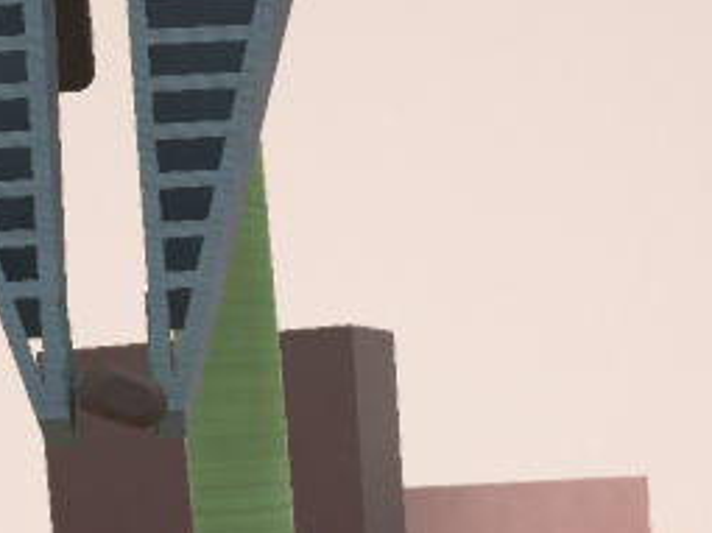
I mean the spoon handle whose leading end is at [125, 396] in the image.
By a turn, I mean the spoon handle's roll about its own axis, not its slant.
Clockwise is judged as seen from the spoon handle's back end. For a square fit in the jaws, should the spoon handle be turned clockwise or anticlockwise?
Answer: clockwise
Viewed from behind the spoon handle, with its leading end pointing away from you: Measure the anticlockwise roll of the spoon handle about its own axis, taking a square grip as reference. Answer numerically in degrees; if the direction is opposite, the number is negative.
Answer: 22.8
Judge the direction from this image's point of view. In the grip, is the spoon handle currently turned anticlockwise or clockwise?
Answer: clockwise
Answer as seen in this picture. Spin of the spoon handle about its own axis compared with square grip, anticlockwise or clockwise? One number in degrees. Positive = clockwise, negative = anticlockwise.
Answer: 22.8
